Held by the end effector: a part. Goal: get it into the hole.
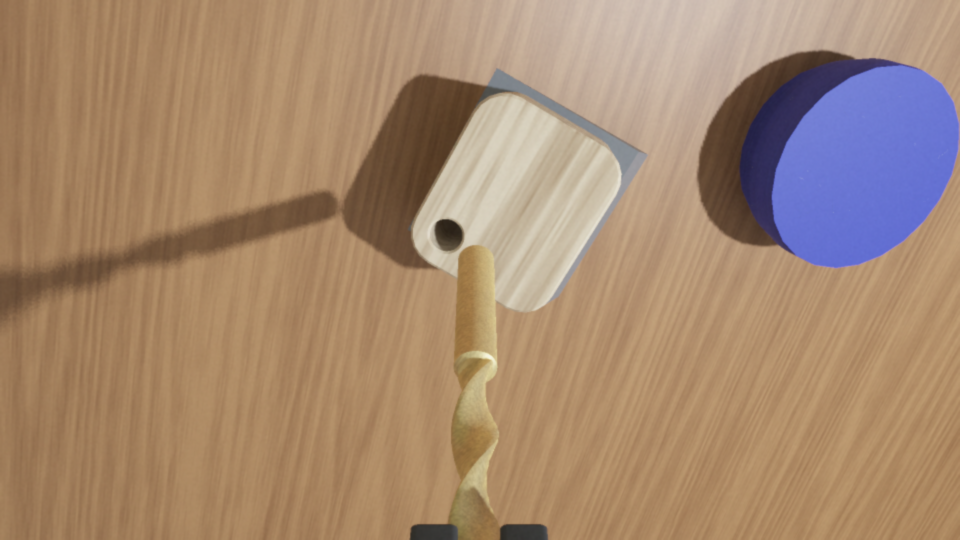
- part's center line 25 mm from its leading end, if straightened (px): (464, 280)
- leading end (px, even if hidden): (476, 258)
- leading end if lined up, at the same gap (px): (433, 251)
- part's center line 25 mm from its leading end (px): (475, 309)
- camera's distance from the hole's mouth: 24.2 cm
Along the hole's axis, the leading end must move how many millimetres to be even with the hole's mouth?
Can't tell exactly when looking along the axis: roughly 20 to 45 mm. A side view would settle it.
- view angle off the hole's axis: 15°
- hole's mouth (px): (445, 235)
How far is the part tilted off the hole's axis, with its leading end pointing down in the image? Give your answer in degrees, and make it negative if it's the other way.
-20
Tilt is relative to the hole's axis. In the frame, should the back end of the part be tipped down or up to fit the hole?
up
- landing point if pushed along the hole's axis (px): (484, 242)
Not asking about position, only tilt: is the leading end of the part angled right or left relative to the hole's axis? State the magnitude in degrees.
6° left
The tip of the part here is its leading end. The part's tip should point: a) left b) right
b
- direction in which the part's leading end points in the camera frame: [0.00, -0.55, 0.83]
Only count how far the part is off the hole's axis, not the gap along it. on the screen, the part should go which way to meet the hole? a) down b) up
b
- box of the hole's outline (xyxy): [429, 219, 462, 251]
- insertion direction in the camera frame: [0.12, -0.24, 0.96]
